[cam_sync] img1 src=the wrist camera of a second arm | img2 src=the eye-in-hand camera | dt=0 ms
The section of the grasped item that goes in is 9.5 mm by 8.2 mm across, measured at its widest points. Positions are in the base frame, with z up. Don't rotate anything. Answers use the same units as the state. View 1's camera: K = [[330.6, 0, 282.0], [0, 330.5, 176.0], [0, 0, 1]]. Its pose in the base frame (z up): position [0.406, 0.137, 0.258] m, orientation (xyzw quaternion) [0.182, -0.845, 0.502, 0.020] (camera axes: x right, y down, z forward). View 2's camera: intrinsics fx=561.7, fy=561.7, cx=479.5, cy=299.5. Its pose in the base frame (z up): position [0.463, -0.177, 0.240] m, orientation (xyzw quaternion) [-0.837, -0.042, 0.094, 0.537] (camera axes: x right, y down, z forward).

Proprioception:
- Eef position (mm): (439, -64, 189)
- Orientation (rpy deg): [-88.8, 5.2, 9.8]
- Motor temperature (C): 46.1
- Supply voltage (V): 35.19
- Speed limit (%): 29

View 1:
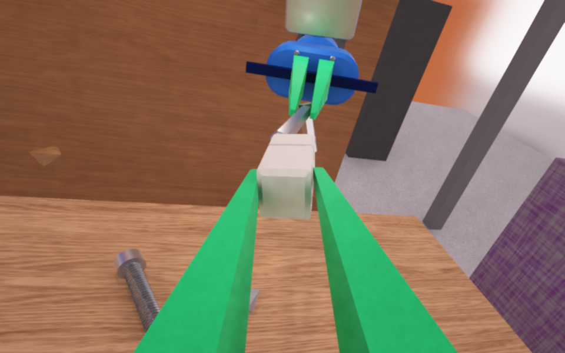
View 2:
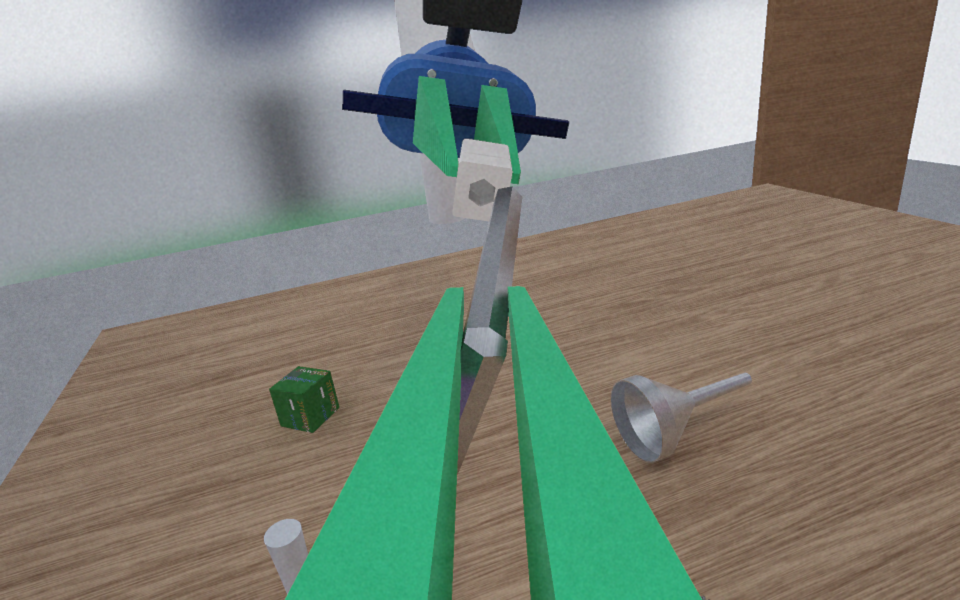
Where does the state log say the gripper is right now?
(439, -64, 189)
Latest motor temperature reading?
46.1 C
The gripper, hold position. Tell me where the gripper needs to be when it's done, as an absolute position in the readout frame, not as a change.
(439, -64, 189)
